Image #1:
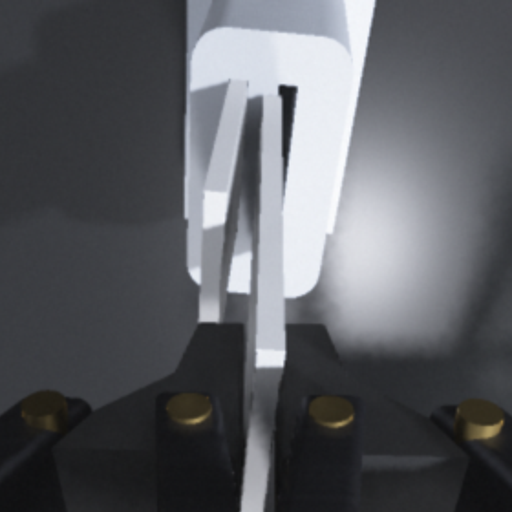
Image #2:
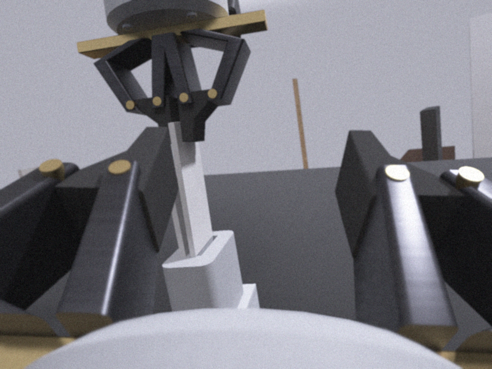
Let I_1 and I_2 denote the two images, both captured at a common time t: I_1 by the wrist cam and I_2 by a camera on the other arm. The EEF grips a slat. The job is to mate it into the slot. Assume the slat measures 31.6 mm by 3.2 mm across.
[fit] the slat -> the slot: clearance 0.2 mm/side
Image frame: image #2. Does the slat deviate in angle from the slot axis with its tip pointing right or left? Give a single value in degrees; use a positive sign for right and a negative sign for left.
-2
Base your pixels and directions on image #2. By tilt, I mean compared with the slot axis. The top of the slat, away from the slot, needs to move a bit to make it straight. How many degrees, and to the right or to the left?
2° to the left
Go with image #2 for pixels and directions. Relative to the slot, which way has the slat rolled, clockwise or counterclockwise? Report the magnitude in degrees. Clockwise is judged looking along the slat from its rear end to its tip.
1° counterclockwise
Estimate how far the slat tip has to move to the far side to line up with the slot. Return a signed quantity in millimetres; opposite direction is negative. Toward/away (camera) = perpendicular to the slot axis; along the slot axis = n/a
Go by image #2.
0.5
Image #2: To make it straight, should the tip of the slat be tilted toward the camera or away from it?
The tip should be tilted 2° toward the camera.
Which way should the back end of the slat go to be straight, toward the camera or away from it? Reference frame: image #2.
Away from the camera, by 2°.
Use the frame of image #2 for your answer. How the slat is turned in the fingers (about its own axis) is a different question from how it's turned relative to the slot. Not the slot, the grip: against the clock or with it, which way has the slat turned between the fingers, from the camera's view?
with
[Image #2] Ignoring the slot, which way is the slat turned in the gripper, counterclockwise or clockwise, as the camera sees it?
It's turned clockwise in the gripper.
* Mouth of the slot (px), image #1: (278,169)
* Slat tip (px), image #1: (265,177)
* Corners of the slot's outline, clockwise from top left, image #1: (278,83), (298,85), (279,242), (262,241)
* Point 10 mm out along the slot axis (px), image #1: (277,192)
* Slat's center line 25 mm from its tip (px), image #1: (263,243)
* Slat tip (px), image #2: (202,245)
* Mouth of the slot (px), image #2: (207,244)
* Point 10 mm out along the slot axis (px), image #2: (204,229)
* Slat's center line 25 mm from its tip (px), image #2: (196,205)
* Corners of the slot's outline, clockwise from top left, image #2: (212,235), (218,235), (201,255), (195,256)
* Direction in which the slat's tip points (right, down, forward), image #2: [0.12, 0.97, 0.20]
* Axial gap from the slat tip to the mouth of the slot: 0.4 mm
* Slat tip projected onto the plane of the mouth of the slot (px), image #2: (202,246)
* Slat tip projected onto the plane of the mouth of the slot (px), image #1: (265,176)
